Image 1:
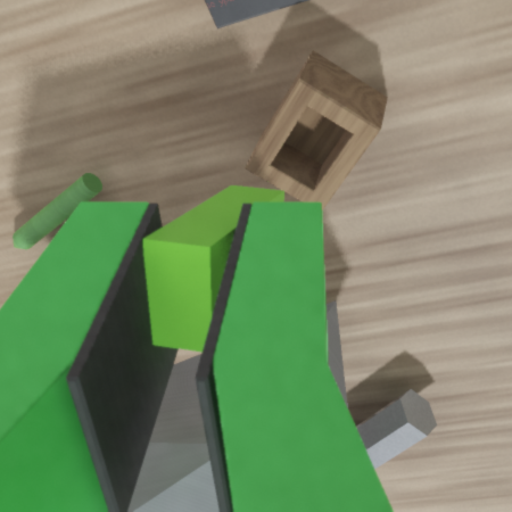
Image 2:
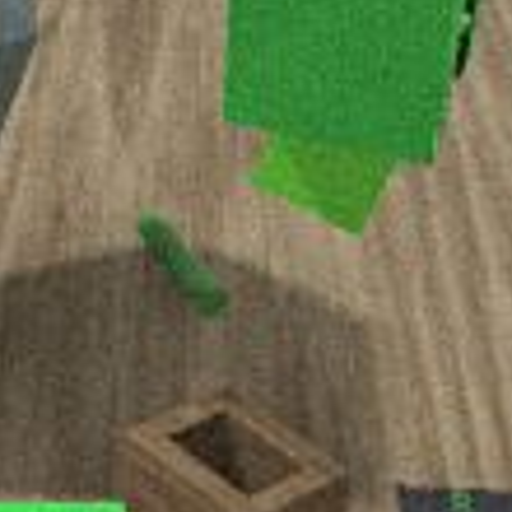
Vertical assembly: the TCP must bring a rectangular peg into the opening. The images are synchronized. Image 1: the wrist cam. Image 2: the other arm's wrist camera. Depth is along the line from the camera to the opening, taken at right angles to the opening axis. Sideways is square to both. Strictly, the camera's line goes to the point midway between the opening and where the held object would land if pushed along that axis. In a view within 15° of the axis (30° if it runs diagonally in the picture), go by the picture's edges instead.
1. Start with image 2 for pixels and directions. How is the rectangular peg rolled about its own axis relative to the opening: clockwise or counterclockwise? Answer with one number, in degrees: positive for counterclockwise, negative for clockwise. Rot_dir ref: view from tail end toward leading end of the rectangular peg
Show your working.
Across its leading end, its midline runs from (257, 171) to (365, 225)
Matched to the opening, that would run from (272, 166) to (351, 232)
So it's rolled about 32° counterclockwise
Final answer: 32
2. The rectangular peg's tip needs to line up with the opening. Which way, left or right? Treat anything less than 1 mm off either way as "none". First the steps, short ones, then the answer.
Leading end at (311, 198), opening at (236, 451)
Gap along the axis ≈ 37.3 mm
Pushed straight in, it lands at (278, 453)
Its miss has a component of 41.7 px right
Scale that way ≈ 7.66 px/mm
Offset = 41.7 / 7.66 = 5.4 mm
Final answer: left
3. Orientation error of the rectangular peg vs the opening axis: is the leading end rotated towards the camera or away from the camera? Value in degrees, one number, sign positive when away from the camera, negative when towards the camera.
-4
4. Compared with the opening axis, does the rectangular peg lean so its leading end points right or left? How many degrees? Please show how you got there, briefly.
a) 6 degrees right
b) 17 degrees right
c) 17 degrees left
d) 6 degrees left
Leading end at (311, 198)
10 mm back along its center line: (346, 126)
If it were straight, that would be at (321, 121)
The difference has a component of 25.8 px right
At about 8.72 px/mm, that's 25.8 / 8.72 = 3.0 mm
Its tail end leans asin(3.0 / 10) = 17° that way, so its leading end points left
Final answer: c
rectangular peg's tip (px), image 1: (257, 231)
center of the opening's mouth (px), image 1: (310, 150)
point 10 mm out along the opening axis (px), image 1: (301, 174)
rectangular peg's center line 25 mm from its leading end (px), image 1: (187, 289)
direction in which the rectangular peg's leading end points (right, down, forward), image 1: [0.22, -0.31, 0.93]
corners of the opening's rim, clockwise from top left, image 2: (165, 434), (225, 408), (308, 467), (248, 496)
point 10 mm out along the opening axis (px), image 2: (243, 387)
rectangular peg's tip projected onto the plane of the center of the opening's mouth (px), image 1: (300, 126)
